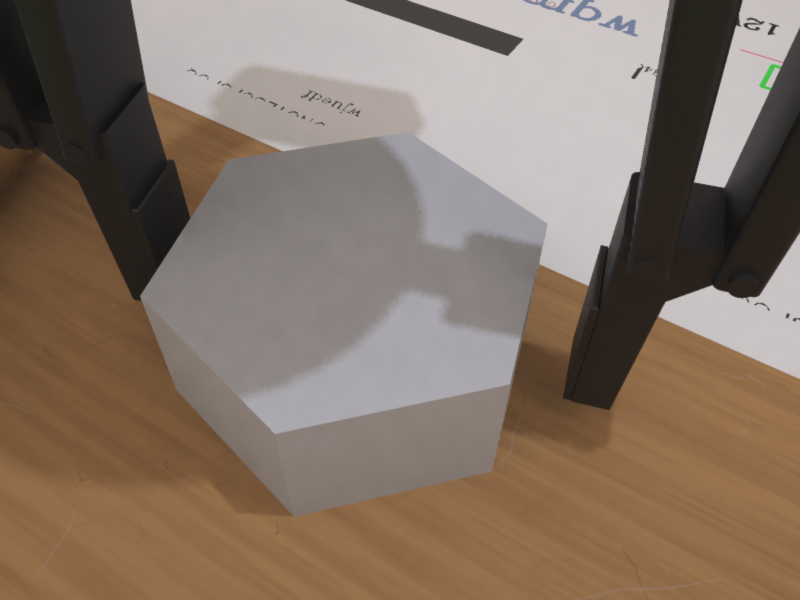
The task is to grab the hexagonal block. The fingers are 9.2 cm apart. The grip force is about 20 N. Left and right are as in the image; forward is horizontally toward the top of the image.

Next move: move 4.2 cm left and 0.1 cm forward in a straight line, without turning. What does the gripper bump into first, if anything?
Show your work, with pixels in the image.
Path of the gripper's tip: [369, 323] to [188, 318]
Height above the table: 1.0 cm to 1.0 cm
After 1.2 cm, a finger hits the hexagonal block at [536, 269].
Answer: The hexagonal block
